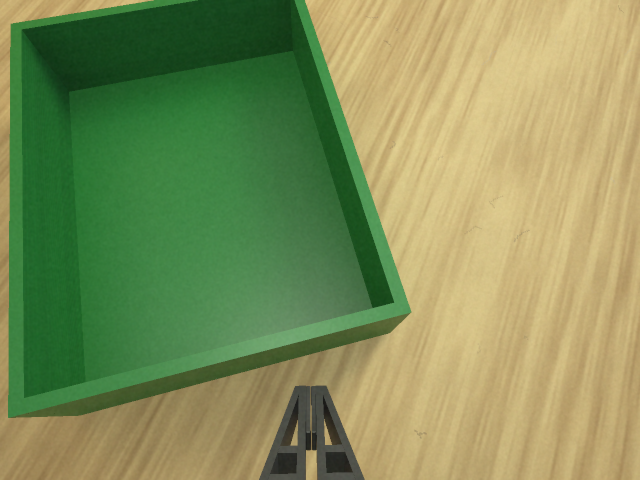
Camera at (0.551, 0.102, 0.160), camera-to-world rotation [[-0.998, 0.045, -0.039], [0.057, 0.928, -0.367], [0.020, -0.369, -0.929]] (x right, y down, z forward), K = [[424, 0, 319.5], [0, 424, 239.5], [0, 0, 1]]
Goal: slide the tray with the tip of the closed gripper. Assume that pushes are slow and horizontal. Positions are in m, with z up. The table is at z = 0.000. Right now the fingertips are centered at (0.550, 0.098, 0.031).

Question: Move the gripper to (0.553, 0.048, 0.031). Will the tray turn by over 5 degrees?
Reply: Yes.
